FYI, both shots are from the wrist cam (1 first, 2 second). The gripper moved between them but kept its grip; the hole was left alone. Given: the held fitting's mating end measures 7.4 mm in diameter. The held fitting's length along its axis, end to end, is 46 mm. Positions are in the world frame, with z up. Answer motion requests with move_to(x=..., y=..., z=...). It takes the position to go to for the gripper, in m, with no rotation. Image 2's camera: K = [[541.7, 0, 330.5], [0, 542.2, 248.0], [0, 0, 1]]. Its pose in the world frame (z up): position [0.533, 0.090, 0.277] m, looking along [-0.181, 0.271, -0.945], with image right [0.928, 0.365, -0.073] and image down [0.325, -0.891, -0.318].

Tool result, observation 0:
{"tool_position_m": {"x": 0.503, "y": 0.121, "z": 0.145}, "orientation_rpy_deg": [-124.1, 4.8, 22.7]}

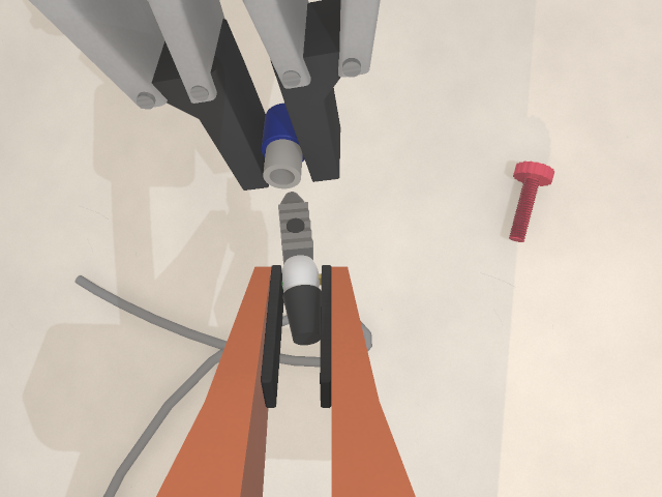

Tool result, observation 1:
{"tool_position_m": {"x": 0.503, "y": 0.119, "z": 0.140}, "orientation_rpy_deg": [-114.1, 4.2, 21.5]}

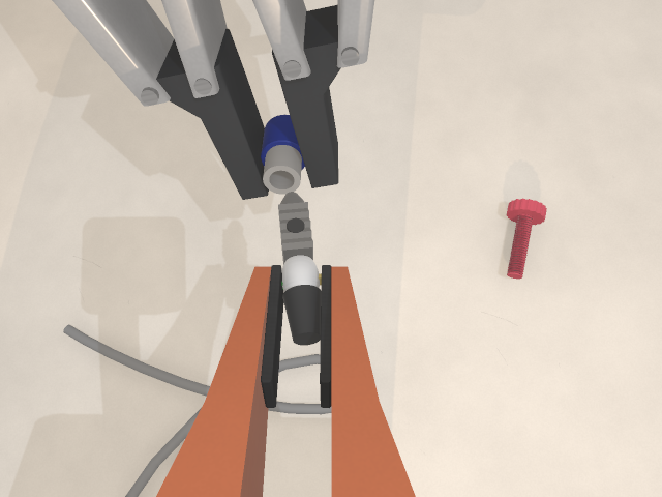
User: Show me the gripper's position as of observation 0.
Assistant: {"x": 0.503, "y": 0.121, "z": 0.145}
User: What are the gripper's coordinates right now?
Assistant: {"x": 0.503, "y": 0.119, "z": 0.140}
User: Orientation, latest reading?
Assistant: [-114.1, 4.2, 21.5]
